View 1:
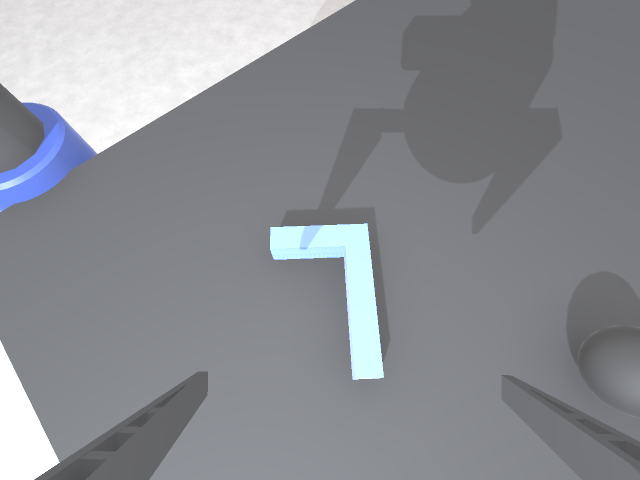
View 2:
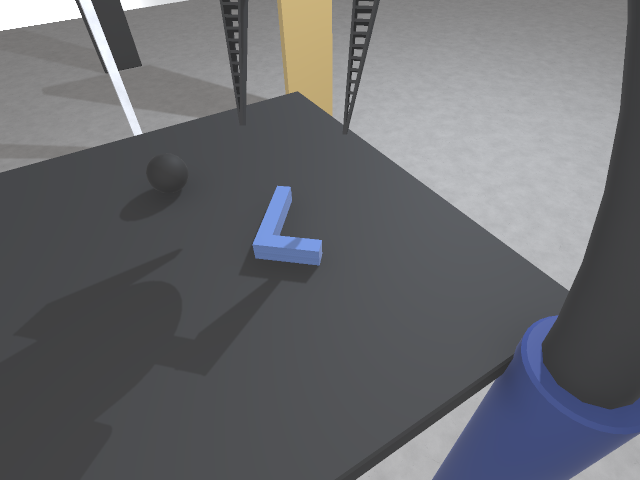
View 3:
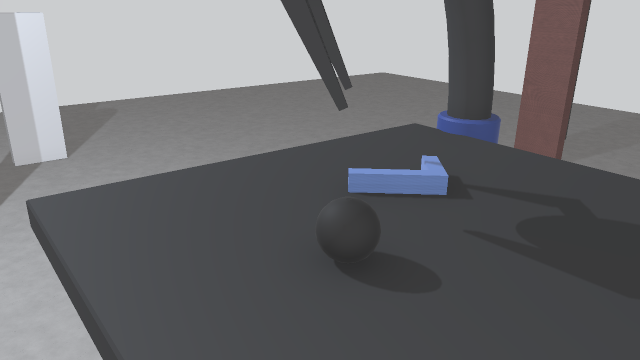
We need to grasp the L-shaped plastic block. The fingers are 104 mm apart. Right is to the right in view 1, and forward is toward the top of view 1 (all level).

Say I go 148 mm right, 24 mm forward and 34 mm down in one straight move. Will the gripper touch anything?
No
